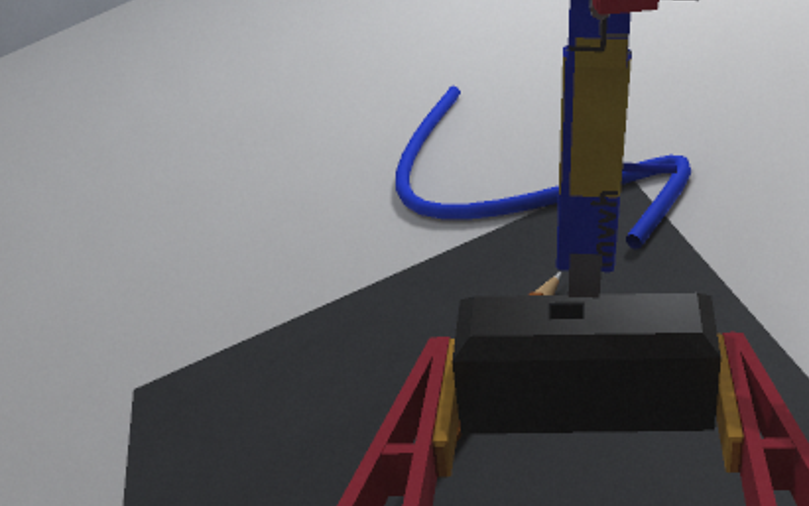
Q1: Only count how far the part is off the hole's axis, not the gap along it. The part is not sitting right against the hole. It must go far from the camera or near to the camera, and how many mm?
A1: Far from the camera, by 0.7 mm.
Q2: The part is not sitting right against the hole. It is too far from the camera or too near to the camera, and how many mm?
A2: Too near to the camera, by 0.7 mm.
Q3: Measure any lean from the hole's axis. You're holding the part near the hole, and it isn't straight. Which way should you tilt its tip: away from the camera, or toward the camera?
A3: toward
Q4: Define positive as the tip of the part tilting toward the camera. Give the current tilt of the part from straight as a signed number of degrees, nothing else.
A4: -5
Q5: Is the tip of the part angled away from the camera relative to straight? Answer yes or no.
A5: yes
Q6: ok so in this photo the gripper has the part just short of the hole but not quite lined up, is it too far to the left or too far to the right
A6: too far to the right
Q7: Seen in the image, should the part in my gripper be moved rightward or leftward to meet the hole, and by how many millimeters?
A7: Leftward, 2.5 mm
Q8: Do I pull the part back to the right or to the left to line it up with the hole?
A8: left
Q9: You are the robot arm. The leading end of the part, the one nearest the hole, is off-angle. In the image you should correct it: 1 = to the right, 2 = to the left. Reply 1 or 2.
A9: 1
